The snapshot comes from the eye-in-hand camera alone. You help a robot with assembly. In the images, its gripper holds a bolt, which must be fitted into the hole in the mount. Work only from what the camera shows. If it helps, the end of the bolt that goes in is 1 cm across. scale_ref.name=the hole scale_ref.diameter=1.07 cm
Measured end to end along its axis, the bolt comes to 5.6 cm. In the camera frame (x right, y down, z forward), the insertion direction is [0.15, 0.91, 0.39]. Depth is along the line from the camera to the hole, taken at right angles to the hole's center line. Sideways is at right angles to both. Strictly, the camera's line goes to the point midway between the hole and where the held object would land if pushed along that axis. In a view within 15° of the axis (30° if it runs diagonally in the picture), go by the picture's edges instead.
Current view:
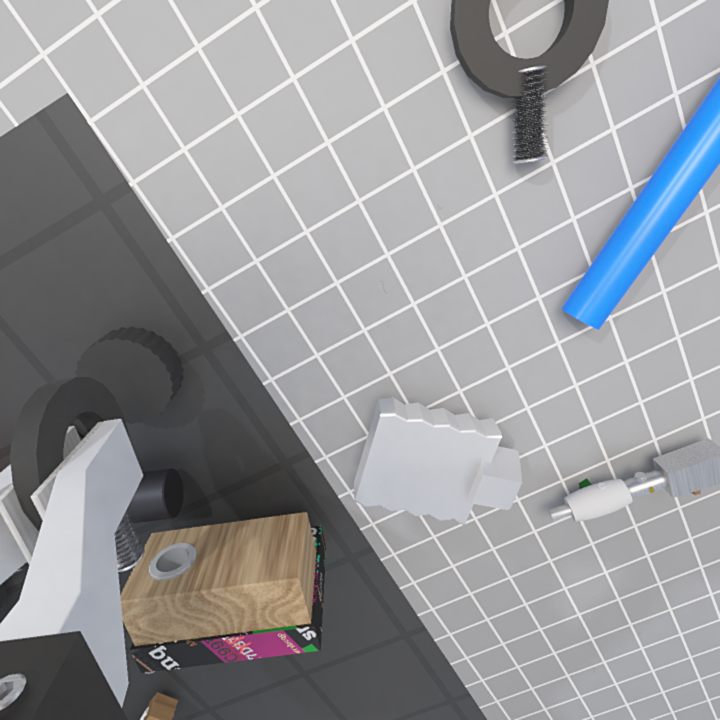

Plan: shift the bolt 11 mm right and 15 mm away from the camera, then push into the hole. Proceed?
No. Swing the bolt's back end 2° away from the camera, pivoting on its tip. Then make that move, and push it straight in.
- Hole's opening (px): (172, 559)
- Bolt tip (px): (126, 558)
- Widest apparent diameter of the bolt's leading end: 40 px
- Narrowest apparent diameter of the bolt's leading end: 21 px
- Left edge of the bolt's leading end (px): (109, 568)
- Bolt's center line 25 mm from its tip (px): (95, 489)
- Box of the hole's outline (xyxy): [156, 547, 188, 572]
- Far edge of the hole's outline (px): (168, 550)
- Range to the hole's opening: 18.6 cm
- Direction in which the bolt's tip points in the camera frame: [0.13, 0.90, 0.42]
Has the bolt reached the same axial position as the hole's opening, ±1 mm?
No
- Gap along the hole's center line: 19 mm
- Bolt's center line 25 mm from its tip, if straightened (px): (95, 487)
